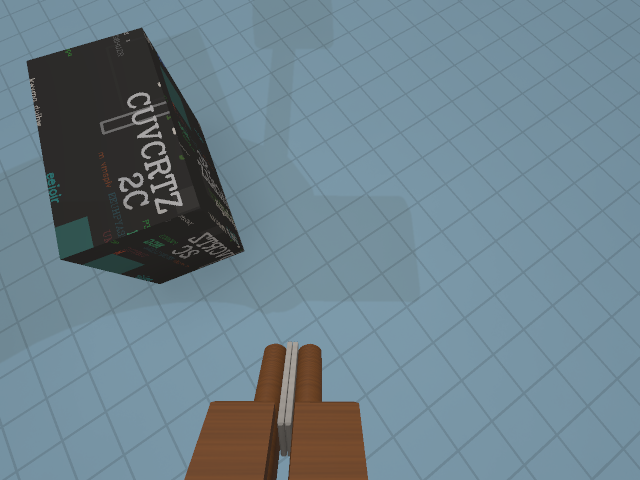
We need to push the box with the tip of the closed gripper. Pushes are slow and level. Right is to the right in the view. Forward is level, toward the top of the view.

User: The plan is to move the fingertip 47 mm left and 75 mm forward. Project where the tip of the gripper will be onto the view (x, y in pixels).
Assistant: [197, 187]

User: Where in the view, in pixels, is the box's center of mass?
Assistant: [152, 170]

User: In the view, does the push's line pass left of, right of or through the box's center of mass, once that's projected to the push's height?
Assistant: Right of it

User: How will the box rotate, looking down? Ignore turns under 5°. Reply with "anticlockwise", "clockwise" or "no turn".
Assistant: anticlockwise

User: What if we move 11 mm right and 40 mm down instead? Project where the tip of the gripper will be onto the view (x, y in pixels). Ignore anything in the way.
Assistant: [320, 348]

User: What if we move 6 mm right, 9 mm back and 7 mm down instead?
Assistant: [308, 379]
